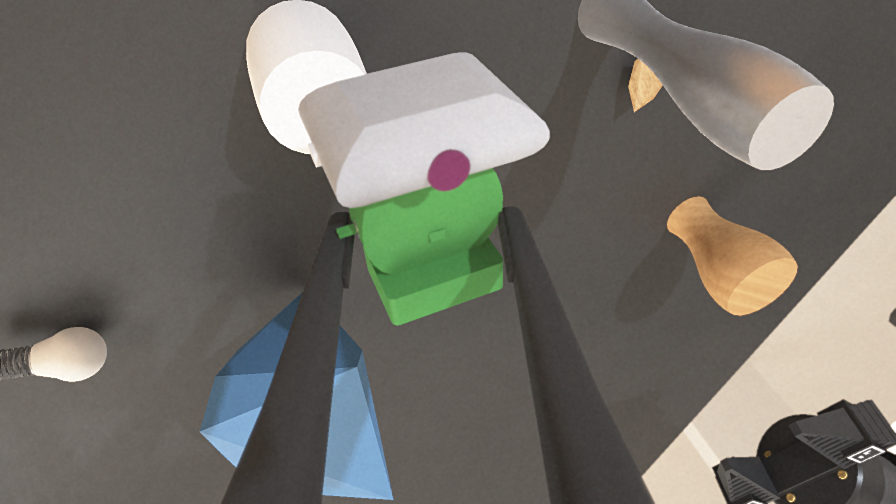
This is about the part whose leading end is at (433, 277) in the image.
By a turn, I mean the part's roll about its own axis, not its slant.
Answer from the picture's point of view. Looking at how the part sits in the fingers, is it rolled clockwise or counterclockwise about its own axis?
counterclockwise
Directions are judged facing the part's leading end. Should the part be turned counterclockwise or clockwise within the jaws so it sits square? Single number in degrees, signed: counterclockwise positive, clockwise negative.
20
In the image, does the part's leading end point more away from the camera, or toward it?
away
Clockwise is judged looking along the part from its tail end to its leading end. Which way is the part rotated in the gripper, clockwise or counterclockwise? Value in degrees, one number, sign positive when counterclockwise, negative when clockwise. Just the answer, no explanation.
20
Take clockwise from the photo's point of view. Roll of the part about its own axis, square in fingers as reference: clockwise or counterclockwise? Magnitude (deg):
counterclockwise, 20°
